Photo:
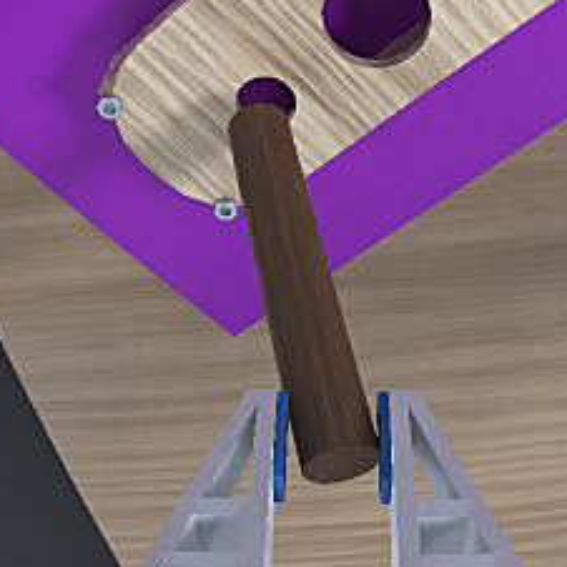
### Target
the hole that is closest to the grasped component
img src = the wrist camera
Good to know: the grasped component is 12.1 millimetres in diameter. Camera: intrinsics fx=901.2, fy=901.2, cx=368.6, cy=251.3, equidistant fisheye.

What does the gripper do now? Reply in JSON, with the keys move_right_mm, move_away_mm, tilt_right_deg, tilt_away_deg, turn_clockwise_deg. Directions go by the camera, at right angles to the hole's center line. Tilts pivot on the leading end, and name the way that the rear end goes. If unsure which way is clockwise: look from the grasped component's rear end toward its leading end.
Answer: {"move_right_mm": 0.8, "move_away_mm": -0.8, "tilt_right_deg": -15, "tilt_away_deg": -10, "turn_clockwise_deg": 0}
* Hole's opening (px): [265, 103]
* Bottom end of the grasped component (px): [258, 127]
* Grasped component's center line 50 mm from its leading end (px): [309, 337]
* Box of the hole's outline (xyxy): [235, 76, 296, 129]
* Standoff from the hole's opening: 8.2 mm
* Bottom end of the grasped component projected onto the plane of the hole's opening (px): [261, 106]
